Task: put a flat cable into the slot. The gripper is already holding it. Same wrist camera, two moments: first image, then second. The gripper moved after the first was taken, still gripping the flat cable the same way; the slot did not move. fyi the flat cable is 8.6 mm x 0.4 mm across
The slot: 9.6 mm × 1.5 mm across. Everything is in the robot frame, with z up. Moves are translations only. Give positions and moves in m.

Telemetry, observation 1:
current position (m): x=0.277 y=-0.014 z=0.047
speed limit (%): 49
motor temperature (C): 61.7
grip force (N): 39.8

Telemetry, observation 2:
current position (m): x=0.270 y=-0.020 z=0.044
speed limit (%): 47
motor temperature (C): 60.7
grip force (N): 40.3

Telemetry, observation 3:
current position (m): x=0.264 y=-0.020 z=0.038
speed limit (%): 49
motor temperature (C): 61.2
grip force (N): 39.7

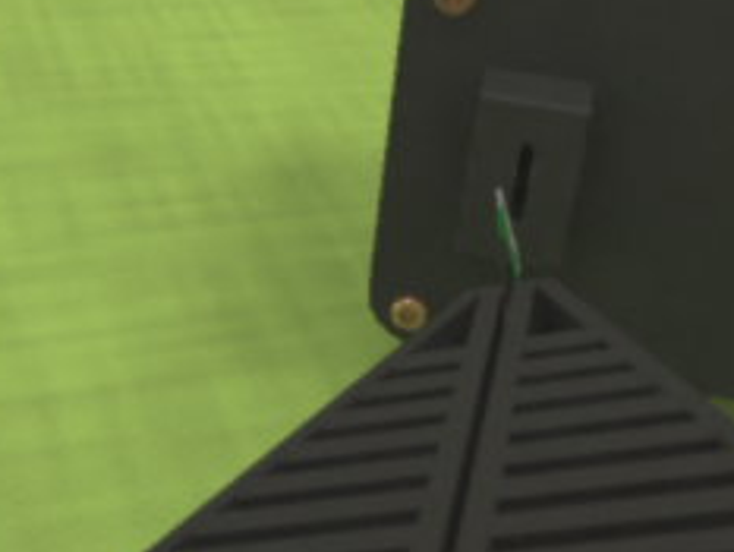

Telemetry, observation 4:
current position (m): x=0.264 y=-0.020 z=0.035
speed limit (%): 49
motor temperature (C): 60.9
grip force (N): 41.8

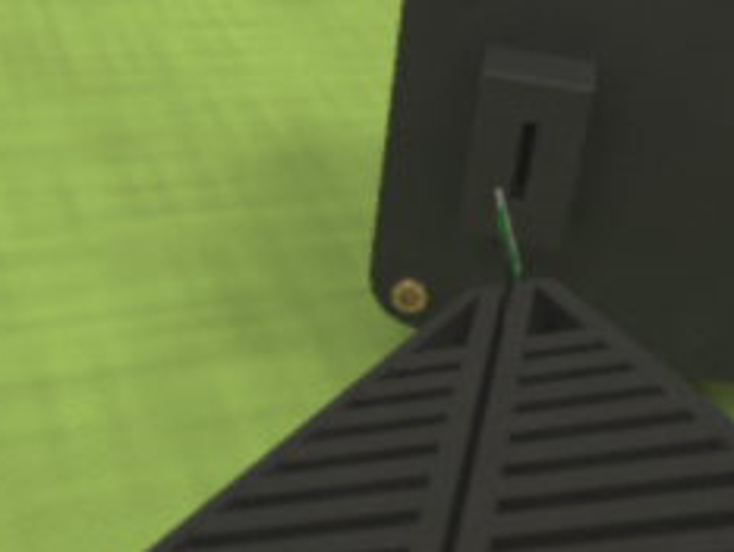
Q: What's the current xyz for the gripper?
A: x=0.264 y=-0.020 z=0.035
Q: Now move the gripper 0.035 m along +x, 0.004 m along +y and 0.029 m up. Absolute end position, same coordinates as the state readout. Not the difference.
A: x=0.299 y=-0.016 z=0.064
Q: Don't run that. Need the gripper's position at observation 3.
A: x=0.264 y=-0.020 z=0.038
